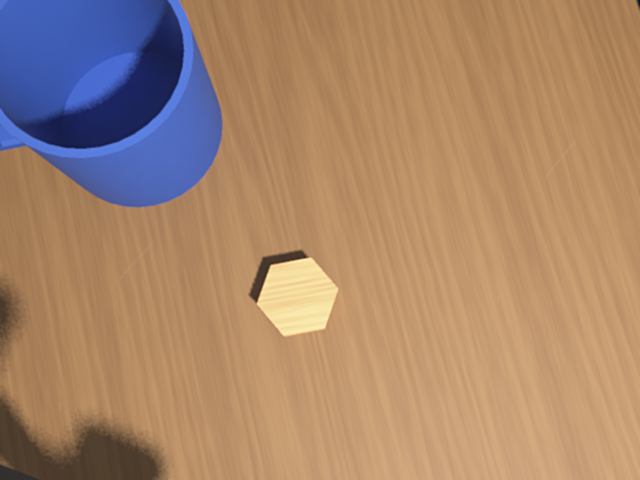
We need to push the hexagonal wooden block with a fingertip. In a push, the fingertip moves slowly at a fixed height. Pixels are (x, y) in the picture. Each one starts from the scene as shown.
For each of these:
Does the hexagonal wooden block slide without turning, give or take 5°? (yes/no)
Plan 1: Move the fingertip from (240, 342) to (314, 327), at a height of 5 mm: no
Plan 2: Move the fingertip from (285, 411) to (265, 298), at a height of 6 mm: no
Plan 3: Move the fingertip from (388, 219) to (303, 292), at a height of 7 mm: yes
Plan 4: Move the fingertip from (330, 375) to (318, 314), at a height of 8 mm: no
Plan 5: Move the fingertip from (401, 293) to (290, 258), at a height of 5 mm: no
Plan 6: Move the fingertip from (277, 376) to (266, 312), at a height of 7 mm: no
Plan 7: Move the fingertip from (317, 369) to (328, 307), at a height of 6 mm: no
